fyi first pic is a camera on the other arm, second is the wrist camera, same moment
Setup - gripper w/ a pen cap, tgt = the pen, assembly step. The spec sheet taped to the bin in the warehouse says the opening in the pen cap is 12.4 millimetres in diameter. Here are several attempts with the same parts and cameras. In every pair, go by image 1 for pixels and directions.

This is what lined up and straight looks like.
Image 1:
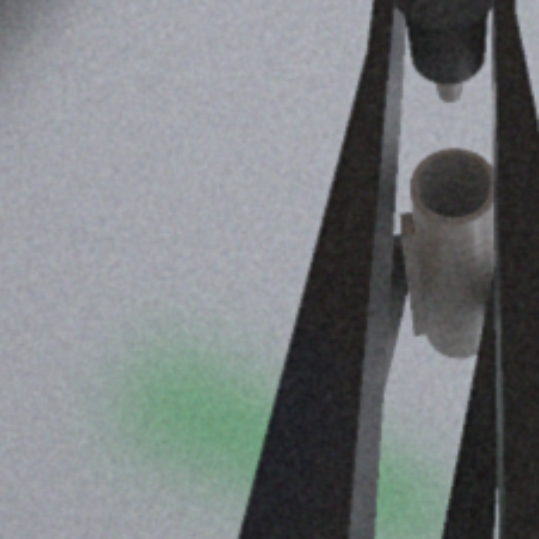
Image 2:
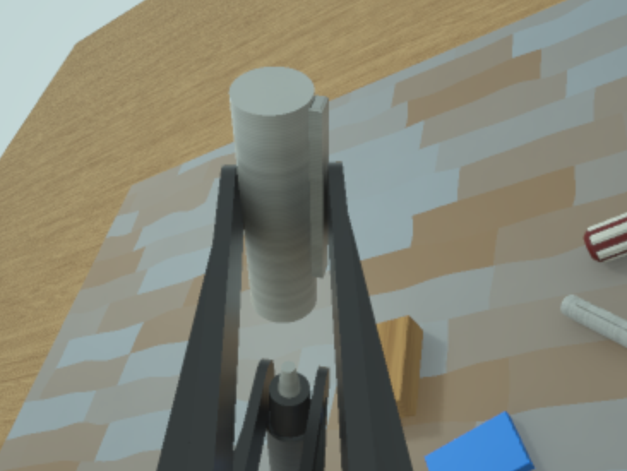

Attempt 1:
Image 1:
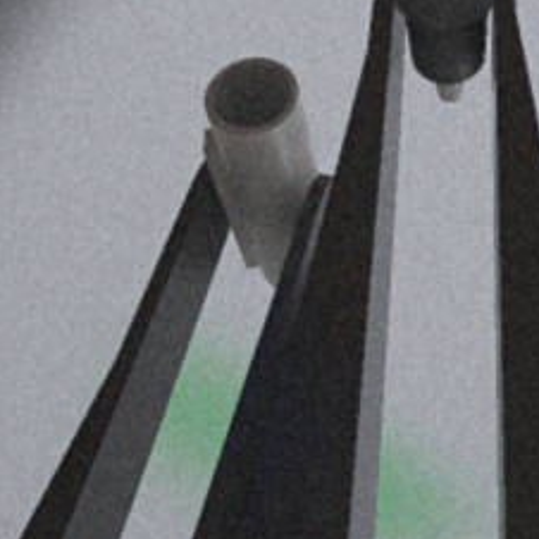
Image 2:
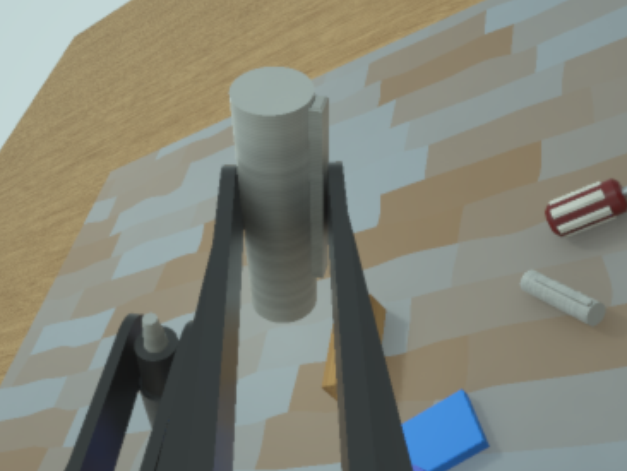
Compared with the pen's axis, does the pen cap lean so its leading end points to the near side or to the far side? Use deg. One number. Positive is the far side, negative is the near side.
-1

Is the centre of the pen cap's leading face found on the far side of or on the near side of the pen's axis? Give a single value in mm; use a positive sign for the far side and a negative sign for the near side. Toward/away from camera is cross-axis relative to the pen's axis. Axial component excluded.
11.5

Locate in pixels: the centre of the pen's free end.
(450, 93)

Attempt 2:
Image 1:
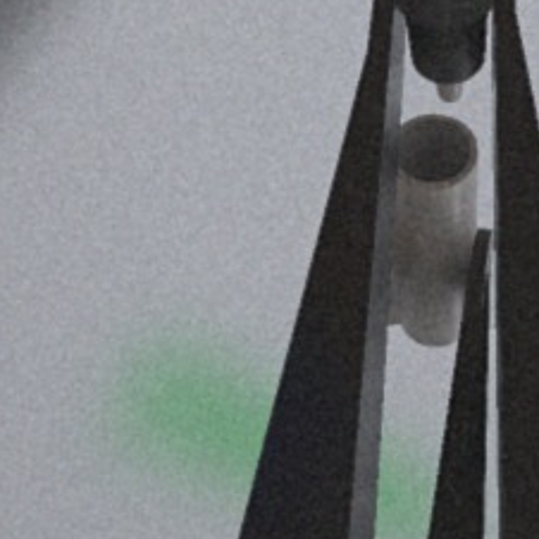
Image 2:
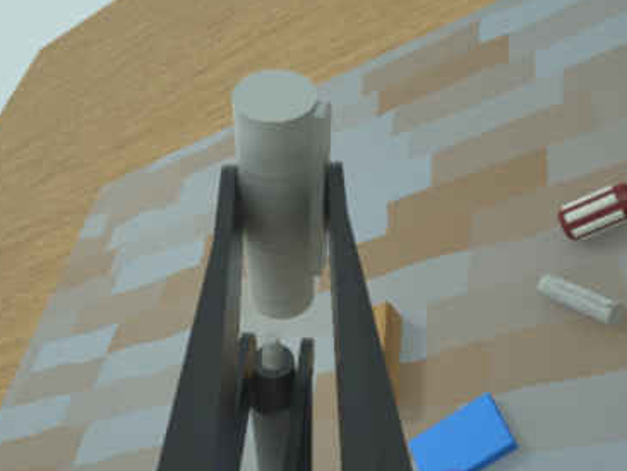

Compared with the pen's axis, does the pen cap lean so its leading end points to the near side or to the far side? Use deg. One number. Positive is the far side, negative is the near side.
2

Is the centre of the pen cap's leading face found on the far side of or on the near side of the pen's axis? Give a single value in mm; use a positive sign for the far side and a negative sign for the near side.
0.6

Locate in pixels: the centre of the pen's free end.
(450, 93)
